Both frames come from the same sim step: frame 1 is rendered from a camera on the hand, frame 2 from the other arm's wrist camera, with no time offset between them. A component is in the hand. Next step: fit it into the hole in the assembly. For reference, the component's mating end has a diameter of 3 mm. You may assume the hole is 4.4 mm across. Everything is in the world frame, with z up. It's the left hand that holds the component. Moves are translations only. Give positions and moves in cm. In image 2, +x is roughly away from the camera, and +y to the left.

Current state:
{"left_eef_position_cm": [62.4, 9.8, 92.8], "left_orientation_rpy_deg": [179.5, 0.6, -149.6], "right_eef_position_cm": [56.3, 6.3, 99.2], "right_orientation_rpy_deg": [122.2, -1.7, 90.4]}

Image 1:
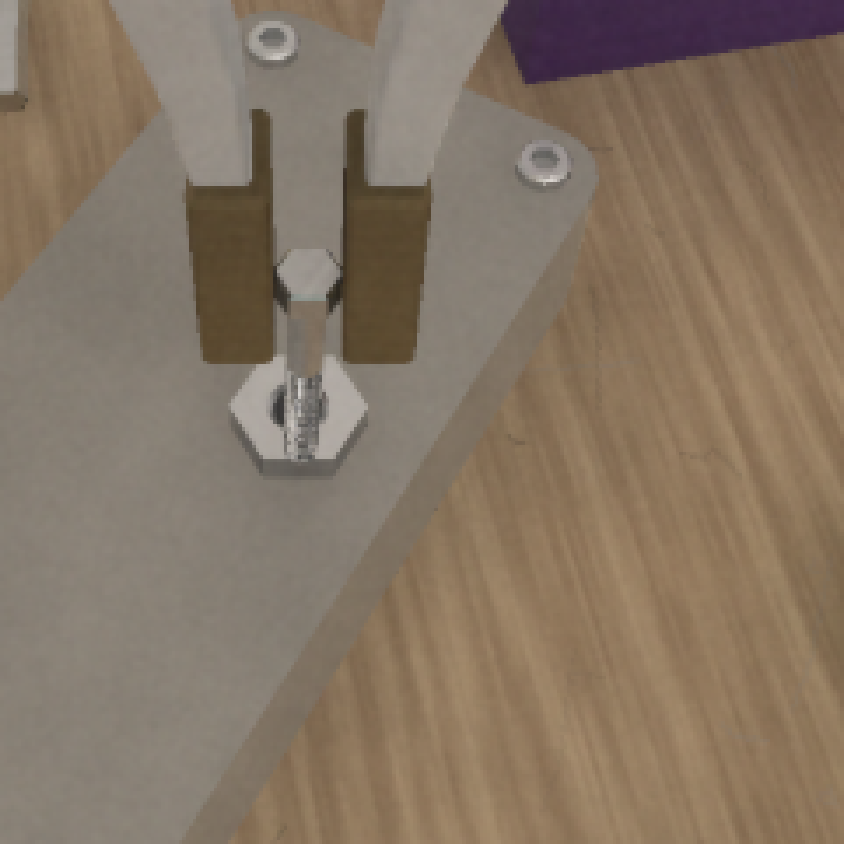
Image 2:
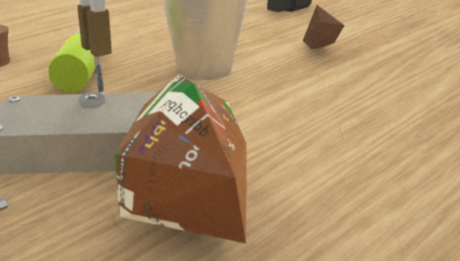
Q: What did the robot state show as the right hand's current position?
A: [56.3, 6.3, 99.2]

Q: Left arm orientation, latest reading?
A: [179.5, 0.6, -149.6]

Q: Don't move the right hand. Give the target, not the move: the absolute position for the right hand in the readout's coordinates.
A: [56.3, 6.3, 99.2]
